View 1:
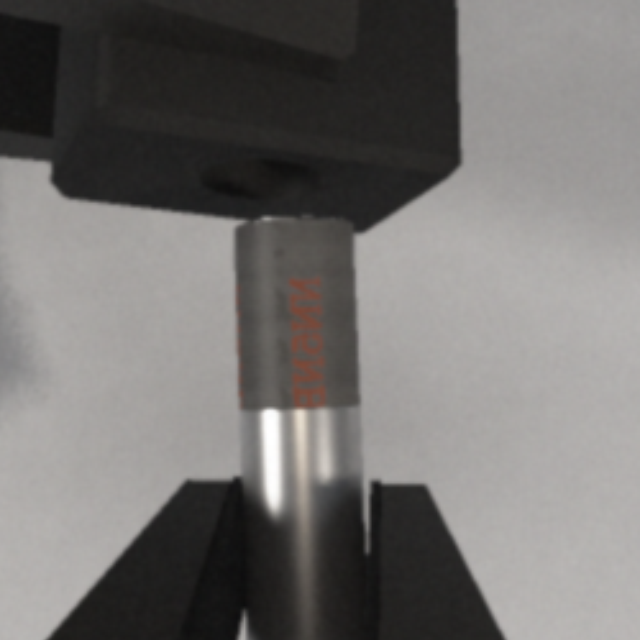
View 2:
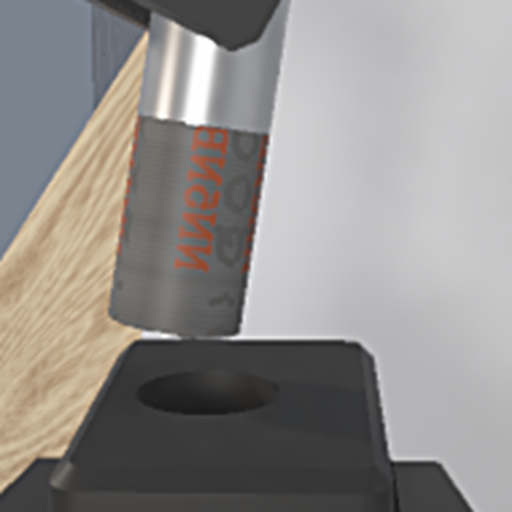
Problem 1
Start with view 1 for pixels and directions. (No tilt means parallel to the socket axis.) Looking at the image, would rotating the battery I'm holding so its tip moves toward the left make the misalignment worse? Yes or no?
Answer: Yes
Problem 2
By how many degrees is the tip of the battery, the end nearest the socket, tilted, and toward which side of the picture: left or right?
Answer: 3° to the left
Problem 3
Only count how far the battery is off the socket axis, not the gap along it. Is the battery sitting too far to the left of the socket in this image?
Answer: No
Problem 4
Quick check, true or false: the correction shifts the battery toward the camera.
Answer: False
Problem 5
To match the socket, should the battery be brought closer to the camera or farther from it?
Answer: Farther
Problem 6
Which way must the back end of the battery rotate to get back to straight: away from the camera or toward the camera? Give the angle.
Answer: Toward the camera, 10°
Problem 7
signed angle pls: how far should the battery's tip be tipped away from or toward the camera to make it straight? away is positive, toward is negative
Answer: +10°
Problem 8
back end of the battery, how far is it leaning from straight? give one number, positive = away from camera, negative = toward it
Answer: +10°
